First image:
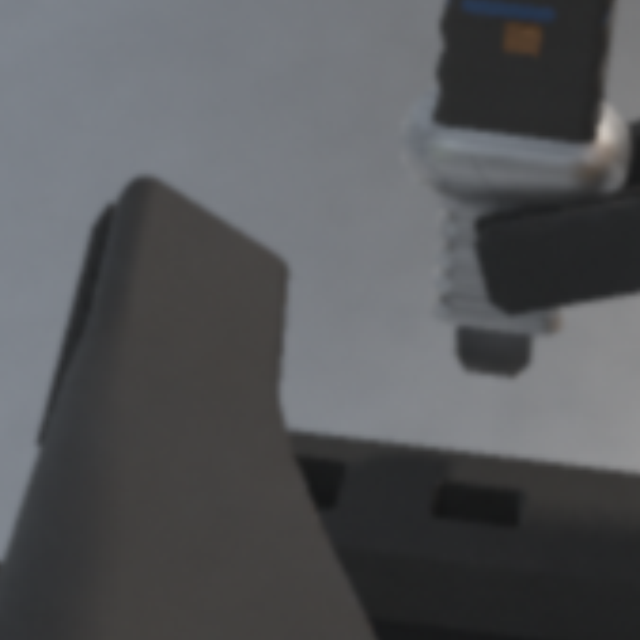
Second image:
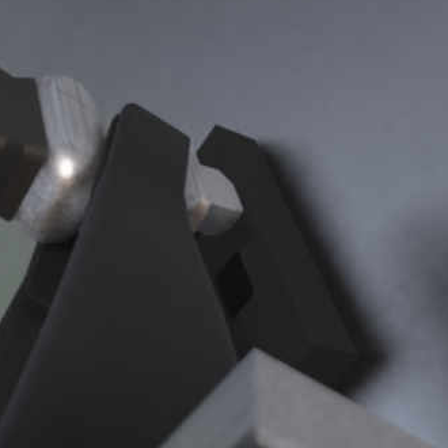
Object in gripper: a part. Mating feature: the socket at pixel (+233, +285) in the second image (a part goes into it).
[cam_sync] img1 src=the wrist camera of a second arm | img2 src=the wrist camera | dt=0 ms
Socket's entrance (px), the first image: [478, 503]
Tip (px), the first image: [493, 365]
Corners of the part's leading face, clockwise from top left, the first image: [468, 351], [521, 358], [518, 379], [463, 371]
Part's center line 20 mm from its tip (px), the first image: [506, 230]
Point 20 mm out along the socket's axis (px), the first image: [492, 367]
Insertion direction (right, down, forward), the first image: [-0.06, 0.82, 0.57]
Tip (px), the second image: [230, 206]
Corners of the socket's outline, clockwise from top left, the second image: [236, 249], [253, 292], [229, 321], [214, 278]
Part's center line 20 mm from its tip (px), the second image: [124, 177]
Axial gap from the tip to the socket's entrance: 11 mm
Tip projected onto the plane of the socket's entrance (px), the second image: [280, 223]
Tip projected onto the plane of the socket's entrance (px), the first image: [485, 435]
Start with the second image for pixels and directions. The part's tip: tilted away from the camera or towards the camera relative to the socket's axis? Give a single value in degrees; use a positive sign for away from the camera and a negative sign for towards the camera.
-1
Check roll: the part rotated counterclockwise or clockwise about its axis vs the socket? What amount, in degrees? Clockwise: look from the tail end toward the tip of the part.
1° clockwise
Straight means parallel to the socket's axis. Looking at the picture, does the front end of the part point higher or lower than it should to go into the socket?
higher
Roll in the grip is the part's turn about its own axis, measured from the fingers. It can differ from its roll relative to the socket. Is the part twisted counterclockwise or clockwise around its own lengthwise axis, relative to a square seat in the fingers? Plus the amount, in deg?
0°
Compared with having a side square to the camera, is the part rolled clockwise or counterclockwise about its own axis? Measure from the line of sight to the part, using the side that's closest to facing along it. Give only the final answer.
Clockwise
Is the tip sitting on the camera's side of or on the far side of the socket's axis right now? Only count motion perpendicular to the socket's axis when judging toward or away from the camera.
Camera's side
